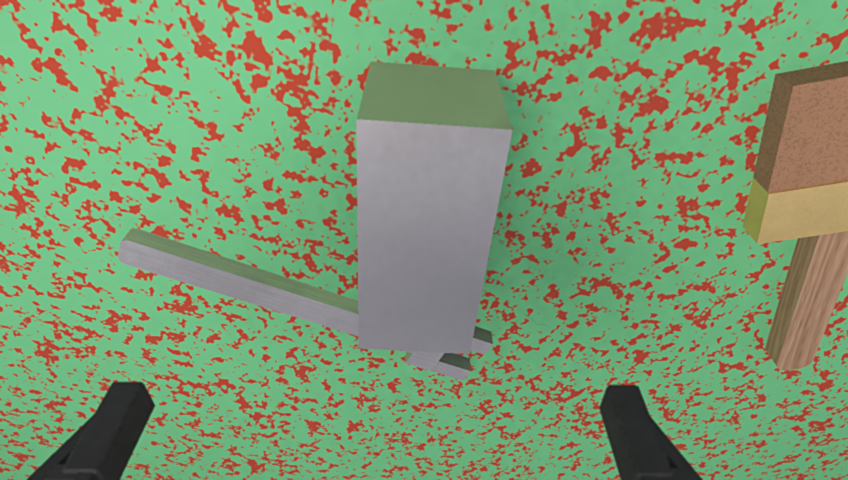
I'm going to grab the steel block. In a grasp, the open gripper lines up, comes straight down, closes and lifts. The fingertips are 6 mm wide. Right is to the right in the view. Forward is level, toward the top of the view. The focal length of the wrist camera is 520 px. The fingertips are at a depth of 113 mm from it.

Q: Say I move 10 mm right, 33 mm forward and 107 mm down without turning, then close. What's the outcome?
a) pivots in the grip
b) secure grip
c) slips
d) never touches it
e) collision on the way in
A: c

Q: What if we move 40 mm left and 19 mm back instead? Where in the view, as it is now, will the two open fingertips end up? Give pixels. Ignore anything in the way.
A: (10, 440) and (420, 442)

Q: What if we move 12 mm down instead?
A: (171, 351) and (588, 354)

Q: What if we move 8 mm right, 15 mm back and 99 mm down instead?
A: (293, 199) and (547, 201)

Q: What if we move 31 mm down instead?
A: (200, 293) and (570, 296)

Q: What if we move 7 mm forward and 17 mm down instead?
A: (171, 314) and (588, 317)

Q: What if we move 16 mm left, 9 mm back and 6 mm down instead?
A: (105, 394) and (519, 397)
